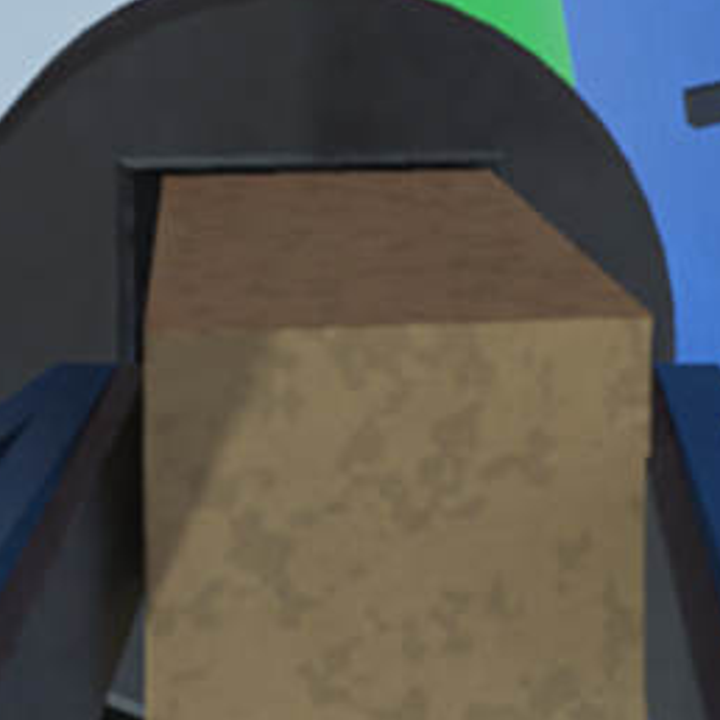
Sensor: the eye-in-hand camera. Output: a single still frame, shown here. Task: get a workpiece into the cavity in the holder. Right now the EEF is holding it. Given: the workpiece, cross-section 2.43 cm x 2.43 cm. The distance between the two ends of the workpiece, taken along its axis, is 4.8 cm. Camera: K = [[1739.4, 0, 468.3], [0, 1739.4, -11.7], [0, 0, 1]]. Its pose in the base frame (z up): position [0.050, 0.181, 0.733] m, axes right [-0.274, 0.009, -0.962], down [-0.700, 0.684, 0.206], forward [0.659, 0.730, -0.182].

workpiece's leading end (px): (329, 334)
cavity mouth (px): (318, 350)
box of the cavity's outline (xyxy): [127, 160, 501, 545]
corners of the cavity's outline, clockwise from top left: (127, 168), (501, 160), (500, 523), (129, 545)
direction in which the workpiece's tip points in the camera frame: [-0.15, -0.04, 0.99]
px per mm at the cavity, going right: 12.5
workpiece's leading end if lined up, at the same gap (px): (328, 378)
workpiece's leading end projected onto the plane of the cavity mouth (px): (318, 308)
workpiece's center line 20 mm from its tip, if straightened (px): (358, 408)
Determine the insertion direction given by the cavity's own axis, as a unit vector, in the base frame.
[0.72, 0.69, -0.02]
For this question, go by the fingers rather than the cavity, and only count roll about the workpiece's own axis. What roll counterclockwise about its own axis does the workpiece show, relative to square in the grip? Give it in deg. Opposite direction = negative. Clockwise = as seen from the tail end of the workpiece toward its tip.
0
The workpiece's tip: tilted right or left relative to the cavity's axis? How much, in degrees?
1 degree right
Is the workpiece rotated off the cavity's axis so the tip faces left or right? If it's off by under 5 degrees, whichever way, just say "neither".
neither
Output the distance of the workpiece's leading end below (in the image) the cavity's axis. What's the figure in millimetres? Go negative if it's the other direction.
-3.3
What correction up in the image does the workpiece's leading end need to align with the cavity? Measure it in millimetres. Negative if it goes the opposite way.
-3.3
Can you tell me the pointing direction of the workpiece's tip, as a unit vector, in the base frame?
[0.72, 0.69, -0.04]
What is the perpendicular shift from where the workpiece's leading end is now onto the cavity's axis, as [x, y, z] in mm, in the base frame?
[-2.2, 2.3, 0.7]
